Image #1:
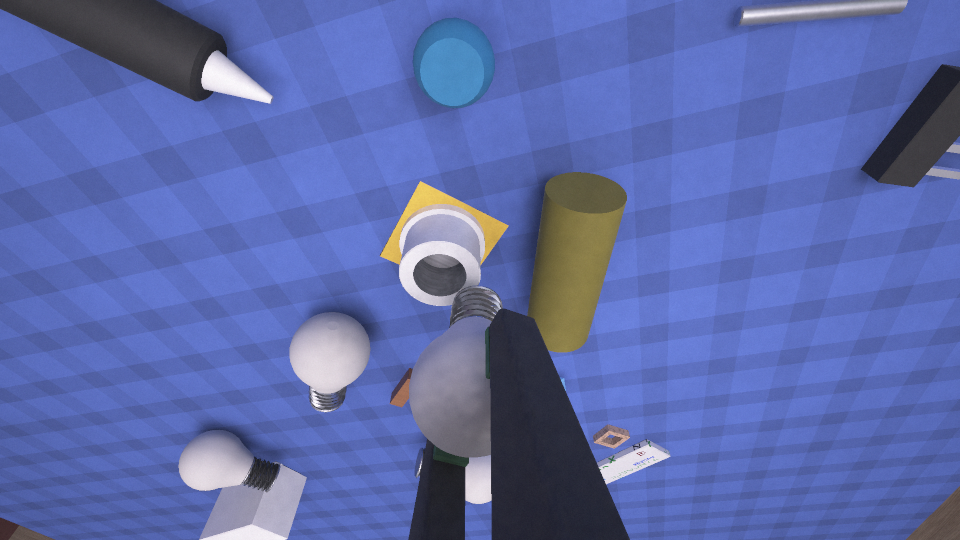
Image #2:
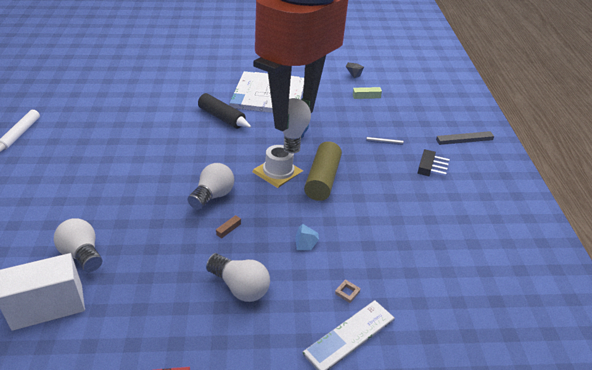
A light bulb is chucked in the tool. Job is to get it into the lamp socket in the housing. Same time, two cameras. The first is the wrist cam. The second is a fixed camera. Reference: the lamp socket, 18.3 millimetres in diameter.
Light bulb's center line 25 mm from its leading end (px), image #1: (474, 357)
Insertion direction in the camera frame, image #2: [-0.08, 0.79, 0.61]
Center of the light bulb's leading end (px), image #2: (291, 149)
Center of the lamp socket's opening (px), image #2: (279, 152)
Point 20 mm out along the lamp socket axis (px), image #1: (436, 315)
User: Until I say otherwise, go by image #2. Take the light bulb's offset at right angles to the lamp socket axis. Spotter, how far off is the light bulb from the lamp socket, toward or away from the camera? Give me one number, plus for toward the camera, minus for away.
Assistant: +7.2 mm
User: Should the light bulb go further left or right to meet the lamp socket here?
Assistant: left
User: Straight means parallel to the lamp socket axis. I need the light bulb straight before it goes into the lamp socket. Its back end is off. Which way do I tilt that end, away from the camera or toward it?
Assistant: Toward the camera.
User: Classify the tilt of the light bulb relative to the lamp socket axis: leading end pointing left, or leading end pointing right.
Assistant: Right
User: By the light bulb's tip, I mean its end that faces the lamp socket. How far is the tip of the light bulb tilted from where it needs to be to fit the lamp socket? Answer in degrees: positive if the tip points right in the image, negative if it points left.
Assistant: +2°
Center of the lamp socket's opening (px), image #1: (439, 275)
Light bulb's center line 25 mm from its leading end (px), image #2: (293, 126)
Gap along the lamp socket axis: 9.4 mm
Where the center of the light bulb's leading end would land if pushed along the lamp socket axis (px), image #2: (291, 157)
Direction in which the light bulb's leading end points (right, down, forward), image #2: [-0.05, 0.84, 0.54]
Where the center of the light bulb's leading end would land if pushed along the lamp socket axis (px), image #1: (477, 287)
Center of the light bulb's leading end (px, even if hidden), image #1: (477, 304)
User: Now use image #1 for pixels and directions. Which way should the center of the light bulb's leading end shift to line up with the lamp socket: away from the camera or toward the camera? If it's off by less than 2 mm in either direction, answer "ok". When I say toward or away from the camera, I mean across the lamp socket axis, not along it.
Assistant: Toward
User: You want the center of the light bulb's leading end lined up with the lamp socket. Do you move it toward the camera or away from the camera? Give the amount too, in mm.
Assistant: 4.3 mm toward
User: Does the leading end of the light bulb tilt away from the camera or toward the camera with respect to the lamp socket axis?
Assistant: Away
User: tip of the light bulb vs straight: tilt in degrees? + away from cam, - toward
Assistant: +4°
